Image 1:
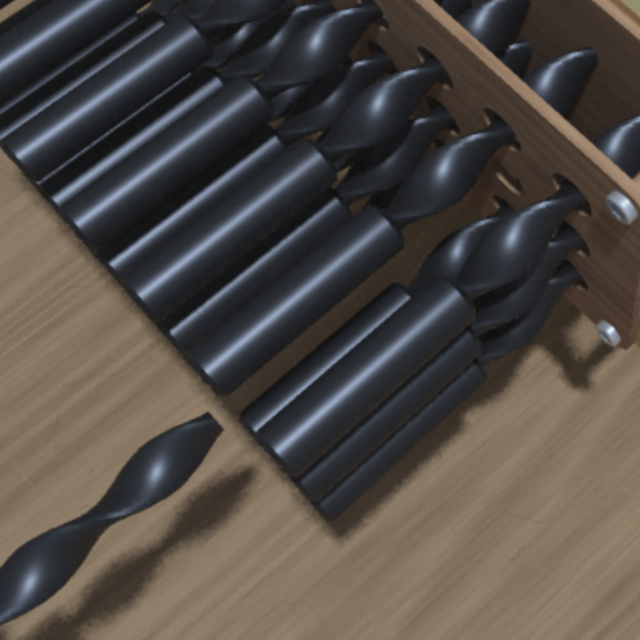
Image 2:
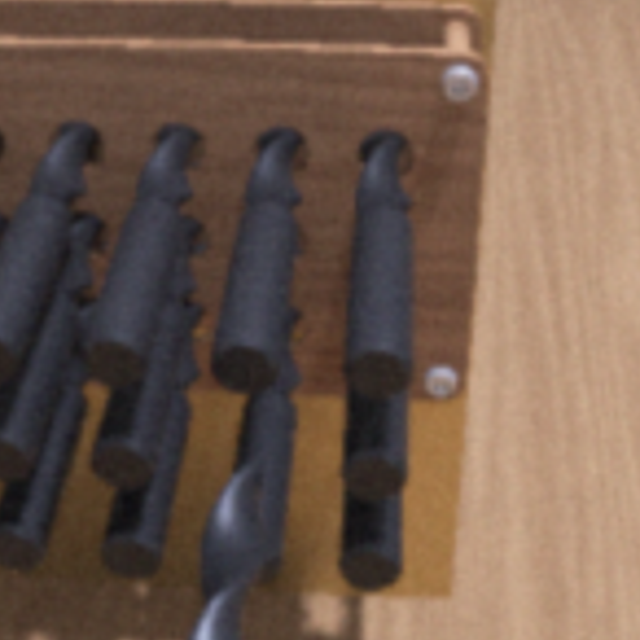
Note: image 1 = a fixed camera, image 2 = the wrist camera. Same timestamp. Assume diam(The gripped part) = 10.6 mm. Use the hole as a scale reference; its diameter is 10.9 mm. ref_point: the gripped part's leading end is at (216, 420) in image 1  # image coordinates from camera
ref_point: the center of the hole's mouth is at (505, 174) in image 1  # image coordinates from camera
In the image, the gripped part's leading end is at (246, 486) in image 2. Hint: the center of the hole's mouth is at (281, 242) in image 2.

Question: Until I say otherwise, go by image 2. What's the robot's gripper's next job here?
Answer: It's lined up and straight, so slide it straight in.
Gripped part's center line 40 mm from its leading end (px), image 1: (32, 574)
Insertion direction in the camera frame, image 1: [0.71, -0.62, 0.34]
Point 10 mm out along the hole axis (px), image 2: (277, 268)
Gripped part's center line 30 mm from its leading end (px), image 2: (224, 623)
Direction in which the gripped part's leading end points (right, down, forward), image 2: [0.04, -0.50, 0.87]
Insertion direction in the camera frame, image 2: [0.04, -0.50, 0.87]
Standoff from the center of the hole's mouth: 74 mm
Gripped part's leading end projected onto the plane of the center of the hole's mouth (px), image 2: (282, 242)
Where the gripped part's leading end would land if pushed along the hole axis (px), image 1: (506, 175)
